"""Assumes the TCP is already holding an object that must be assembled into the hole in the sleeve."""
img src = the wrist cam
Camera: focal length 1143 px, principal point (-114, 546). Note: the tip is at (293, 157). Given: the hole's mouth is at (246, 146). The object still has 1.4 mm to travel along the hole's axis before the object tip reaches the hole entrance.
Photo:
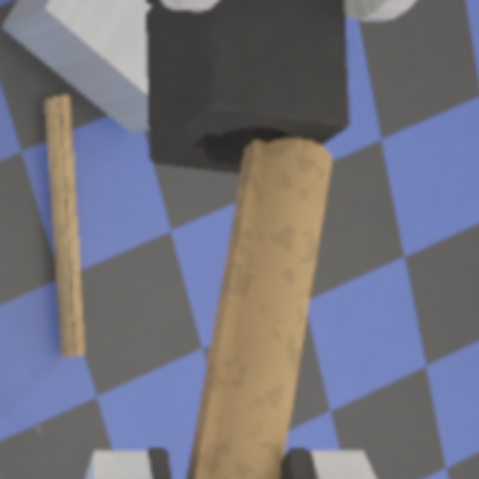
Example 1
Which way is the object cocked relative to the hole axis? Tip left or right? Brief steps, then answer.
Tip at (293, 157)
30 mm back along its center line: (248, 420)
If it were straight, that would be at (304, 435)
The difference has a component of 54.7 px left
At about 10.32 px/mm, that's 54.7 / 10.32 = 5.3 mm
Its tail end leans asin(5.3 / 30) = 10° that way, so its tip points right
Answer: Right

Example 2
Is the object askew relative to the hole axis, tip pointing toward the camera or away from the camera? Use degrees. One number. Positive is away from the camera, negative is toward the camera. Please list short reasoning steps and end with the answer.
If it were straight, the object would be seen about 67° from end-on
It's seen about 57° from end-on
Its tail end leans 67 - 57 = 10° toward the camera, so its tip points away from the camera
Answer: 10
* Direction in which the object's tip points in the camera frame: [0.22, -0.95, 0.20]
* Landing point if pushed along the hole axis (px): (292, 145)
